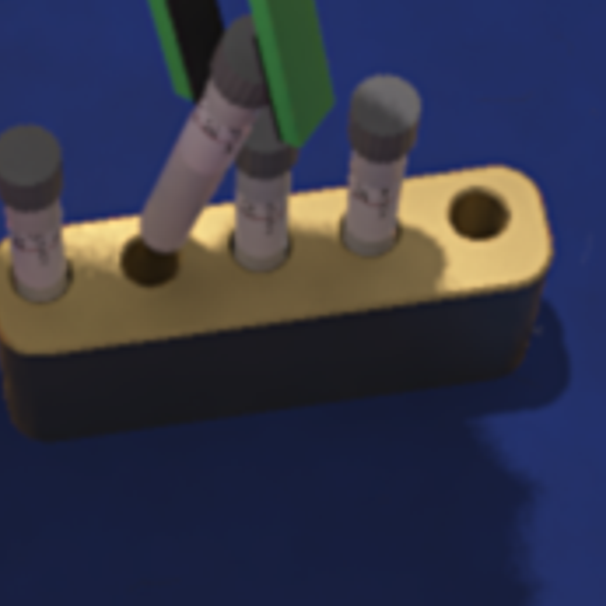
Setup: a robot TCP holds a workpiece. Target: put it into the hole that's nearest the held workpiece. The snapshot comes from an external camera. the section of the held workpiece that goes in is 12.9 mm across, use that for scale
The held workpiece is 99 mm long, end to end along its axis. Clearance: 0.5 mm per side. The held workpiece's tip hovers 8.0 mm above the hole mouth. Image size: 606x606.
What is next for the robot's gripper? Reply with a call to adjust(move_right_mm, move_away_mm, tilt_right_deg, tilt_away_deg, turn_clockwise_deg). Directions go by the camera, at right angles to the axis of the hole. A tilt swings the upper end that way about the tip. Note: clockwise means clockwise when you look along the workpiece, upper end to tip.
adjust(-3.4, -4.1, -12, 9, 0)
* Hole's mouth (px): (151, 259)
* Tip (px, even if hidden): (163, 228)
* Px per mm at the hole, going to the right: 4.0
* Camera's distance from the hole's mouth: 62.5 cm
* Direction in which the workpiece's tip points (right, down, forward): [-0.21, 0.17, 0.96]
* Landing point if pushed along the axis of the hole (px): (164, 244)
